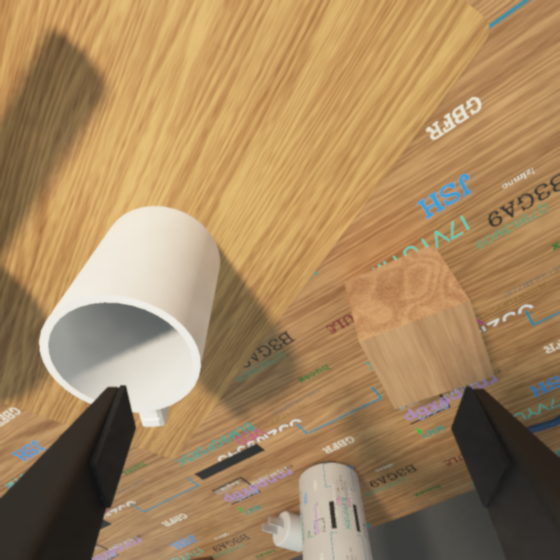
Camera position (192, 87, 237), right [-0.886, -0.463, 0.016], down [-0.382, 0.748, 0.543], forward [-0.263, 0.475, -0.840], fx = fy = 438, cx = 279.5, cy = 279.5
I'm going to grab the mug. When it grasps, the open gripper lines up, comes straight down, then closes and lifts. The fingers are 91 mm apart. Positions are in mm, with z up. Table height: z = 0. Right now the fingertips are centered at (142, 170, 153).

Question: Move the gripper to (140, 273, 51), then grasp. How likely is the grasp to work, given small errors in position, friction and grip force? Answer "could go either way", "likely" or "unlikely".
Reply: likely

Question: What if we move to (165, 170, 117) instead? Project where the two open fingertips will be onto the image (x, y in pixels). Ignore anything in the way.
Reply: (94, 299) and (366, 302)

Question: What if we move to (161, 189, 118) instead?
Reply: (90, 346) and (346, 347)

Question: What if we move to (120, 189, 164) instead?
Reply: (178, 500) and (488, 499)

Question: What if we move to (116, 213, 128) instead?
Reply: (182, 443) and (415, 443)

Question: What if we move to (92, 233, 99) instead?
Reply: (225, 430) and (413, 431)

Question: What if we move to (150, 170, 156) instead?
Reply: (103, 404) and (439, 406)

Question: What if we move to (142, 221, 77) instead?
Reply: (142, 346) and (331, 347)
